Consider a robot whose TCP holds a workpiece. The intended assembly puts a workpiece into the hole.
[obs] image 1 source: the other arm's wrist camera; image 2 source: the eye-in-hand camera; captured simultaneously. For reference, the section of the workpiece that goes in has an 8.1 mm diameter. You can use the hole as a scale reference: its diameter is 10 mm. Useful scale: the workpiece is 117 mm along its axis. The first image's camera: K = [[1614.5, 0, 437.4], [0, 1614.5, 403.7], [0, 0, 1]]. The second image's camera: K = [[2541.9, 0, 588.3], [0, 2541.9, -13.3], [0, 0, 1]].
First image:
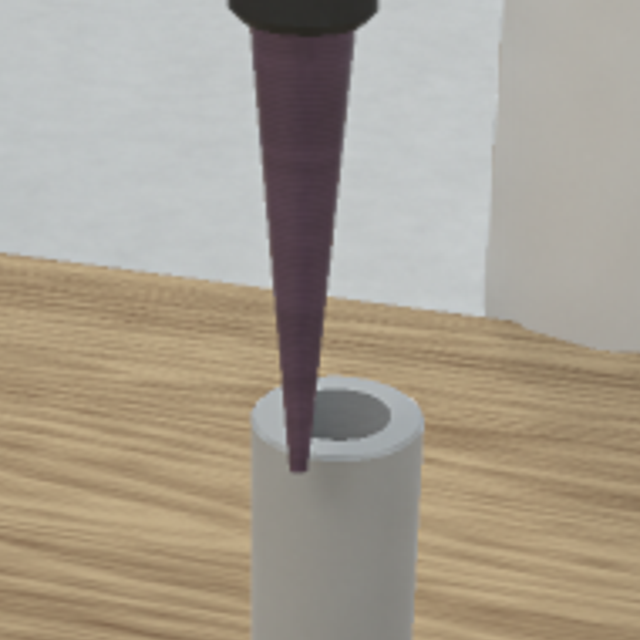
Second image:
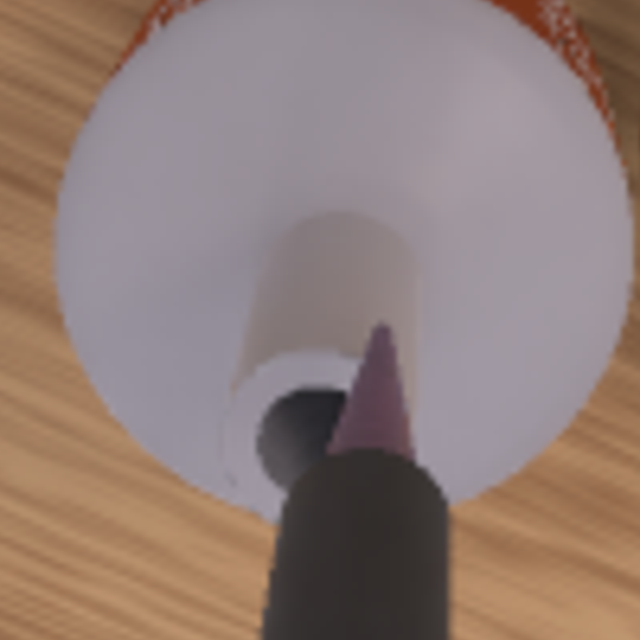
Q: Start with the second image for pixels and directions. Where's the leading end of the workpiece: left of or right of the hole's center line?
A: Right
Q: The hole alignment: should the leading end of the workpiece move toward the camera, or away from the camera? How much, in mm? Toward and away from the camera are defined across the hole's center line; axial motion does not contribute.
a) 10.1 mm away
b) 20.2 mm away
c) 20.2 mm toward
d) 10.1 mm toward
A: a
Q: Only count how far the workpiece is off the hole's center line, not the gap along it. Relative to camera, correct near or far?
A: Far
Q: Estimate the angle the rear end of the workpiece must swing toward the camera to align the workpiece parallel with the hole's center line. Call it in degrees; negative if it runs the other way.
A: -0.3
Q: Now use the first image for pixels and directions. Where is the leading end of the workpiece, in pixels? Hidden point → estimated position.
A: (298, 469)
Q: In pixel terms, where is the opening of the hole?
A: (337, 414)
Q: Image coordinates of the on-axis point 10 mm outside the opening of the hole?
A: (340, 316)
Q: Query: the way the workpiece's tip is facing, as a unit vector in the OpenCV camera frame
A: [-0.05, 0.88, 0.48]
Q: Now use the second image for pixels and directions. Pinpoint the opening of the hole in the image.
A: (317, 443)
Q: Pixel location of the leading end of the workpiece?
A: (382, 332)
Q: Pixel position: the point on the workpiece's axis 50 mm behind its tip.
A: (360, 590)
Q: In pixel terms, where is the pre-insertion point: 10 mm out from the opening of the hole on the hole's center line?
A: (310, 490)
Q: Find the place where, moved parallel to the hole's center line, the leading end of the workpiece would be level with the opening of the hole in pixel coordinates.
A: (382, 332)
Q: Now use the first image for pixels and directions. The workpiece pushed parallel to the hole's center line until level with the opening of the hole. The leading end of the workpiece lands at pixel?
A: (298, 470)
